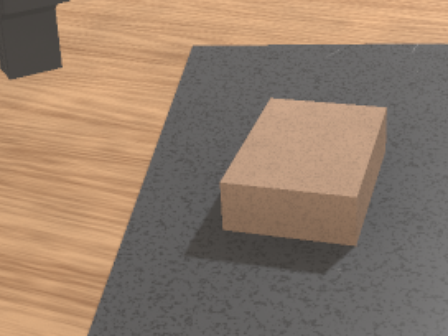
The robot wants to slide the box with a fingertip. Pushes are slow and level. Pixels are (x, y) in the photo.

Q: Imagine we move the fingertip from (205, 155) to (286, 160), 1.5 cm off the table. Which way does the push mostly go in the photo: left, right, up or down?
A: right

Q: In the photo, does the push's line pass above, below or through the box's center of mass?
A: Through it

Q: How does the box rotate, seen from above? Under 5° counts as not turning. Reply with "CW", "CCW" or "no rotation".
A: no rotation
